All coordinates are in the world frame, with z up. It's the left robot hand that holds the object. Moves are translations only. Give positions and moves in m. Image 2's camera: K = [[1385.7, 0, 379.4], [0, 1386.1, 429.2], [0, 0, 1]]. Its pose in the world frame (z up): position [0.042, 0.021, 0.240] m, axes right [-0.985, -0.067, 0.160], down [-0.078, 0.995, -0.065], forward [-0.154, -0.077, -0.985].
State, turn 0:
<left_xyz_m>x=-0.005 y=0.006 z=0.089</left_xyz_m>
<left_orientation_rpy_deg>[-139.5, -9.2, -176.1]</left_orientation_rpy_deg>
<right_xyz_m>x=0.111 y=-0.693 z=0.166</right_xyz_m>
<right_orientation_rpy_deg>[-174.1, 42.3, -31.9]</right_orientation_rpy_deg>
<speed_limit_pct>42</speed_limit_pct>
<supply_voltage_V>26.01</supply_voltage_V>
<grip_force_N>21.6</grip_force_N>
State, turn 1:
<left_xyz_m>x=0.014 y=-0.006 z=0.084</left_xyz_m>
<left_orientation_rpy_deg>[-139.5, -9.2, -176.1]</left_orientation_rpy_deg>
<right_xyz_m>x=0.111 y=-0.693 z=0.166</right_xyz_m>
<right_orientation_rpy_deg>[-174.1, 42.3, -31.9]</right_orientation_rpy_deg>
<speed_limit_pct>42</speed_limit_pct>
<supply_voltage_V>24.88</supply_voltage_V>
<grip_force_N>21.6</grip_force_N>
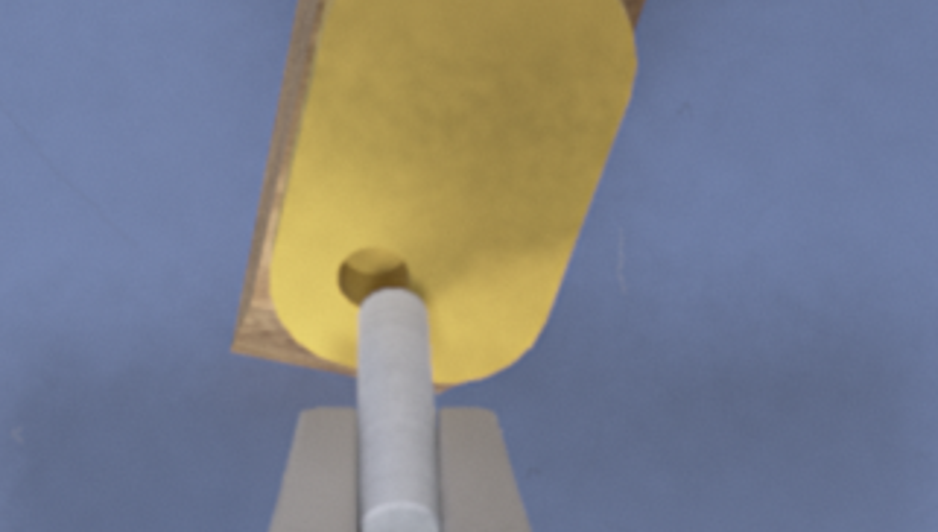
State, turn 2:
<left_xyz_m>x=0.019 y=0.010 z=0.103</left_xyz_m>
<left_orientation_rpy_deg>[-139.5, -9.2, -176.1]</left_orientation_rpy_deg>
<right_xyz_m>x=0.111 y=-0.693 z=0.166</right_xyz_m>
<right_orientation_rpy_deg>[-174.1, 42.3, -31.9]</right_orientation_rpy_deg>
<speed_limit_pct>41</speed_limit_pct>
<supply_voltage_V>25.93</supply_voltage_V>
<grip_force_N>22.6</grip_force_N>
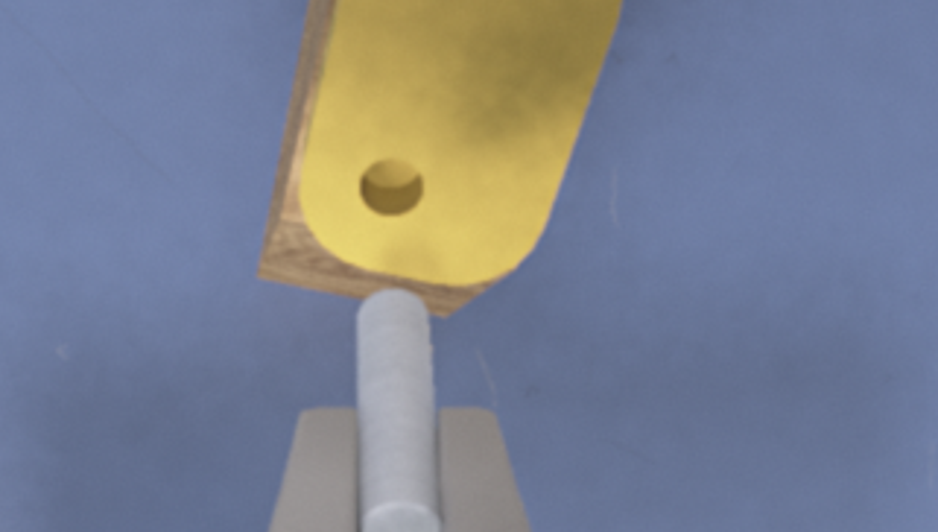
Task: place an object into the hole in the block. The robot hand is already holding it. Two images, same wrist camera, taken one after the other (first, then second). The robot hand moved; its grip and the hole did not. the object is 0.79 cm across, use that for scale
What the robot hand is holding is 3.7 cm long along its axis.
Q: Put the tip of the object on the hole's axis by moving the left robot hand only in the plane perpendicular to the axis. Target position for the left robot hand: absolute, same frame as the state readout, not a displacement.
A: x=0.019 y=0.010 z=0.103
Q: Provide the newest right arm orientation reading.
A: [-174.1, 42.3, -31.9]
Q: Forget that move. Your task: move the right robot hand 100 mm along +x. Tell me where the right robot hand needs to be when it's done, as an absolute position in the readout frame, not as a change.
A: x=0.211 y=-0.693 z=0.166
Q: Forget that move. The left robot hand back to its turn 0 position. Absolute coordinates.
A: x=-0.005 y=0.006 z=0.089
